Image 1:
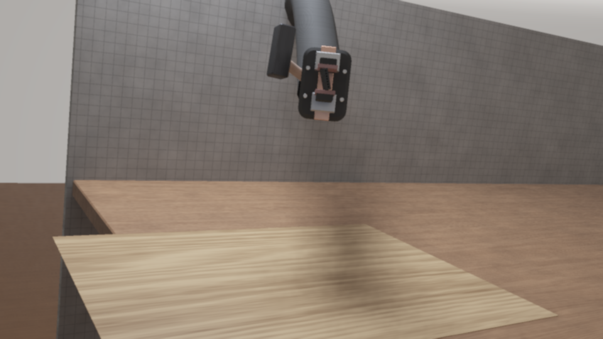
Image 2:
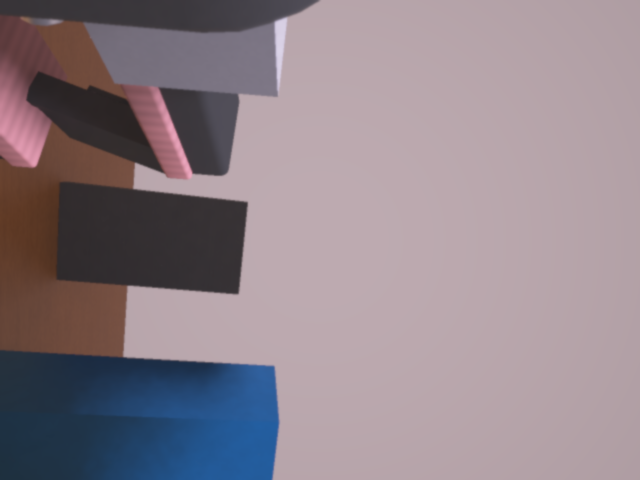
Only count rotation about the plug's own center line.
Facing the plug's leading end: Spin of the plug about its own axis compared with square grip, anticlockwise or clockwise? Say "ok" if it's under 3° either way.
anticlockwise

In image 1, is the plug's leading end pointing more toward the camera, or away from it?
toward

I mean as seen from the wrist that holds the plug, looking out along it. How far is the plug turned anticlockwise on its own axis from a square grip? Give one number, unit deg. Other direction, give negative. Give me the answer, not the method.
-16
